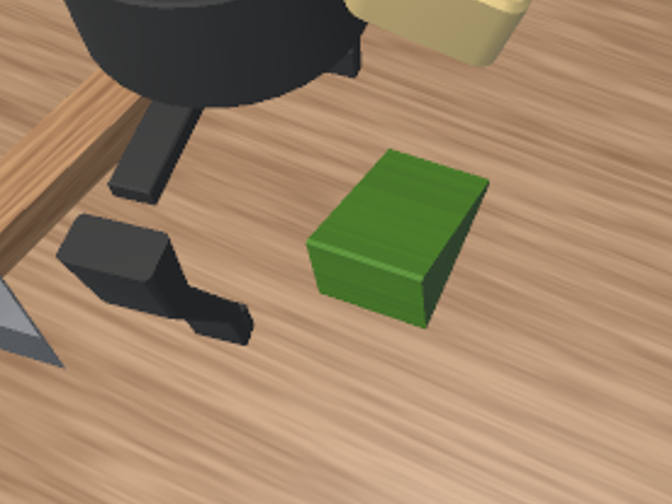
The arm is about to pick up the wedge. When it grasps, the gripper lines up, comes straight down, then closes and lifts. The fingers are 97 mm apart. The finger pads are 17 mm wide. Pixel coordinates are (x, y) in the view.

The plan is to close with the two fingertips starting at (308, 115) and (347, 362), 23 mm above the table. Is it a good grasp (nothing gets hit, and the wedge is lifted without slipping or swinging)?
No
